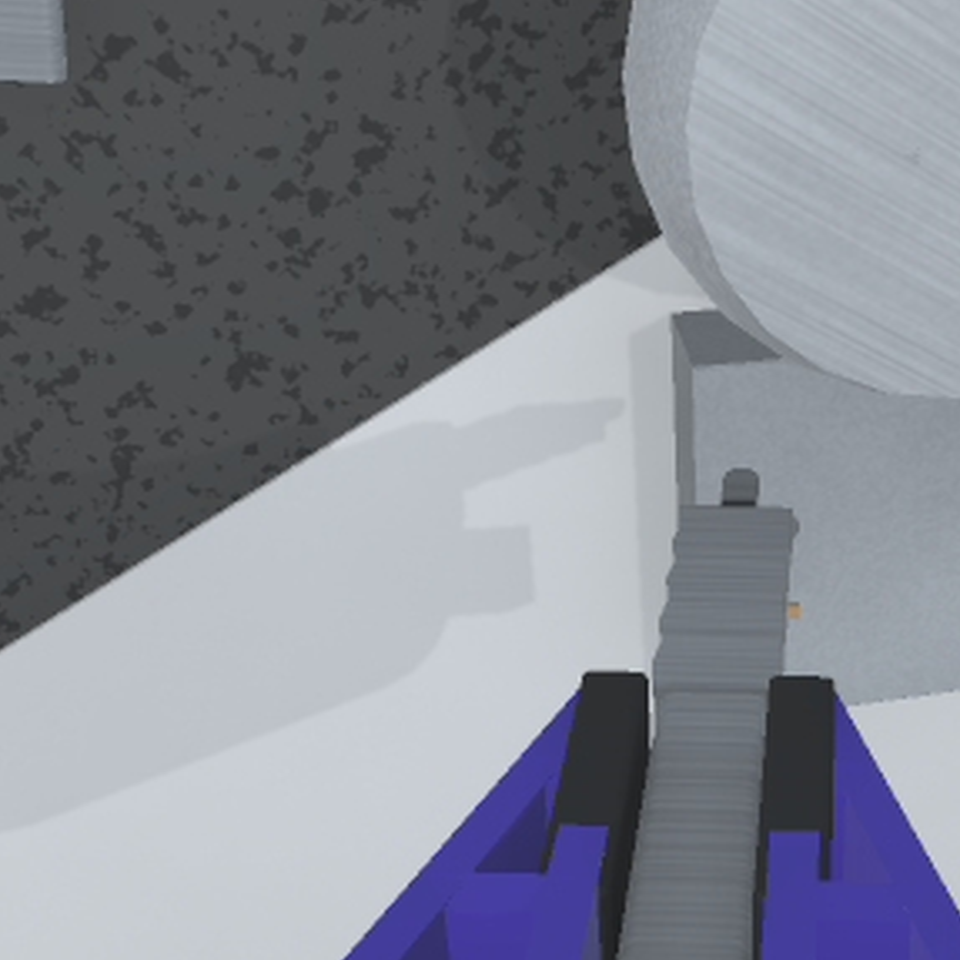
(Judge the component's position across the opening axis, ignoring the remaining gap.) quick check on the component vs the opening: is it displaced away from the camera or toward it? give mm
toward the camera, 15.6 mm
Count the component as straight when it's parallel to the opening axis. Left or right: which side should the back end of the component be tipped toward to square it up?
Right
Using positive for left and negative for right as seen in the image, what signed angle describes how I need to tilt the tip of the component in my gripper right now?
14°
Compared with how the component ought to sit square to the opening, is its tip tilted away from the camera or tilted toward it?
Away from the camera
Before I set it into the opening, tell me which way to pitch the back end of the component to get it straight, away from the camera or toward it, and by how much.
Away from the camera by 5°
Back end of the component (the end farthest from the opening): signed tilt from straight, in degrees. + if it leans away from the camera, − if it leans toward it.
-5°
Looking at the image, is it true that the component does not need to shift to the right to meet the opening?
No
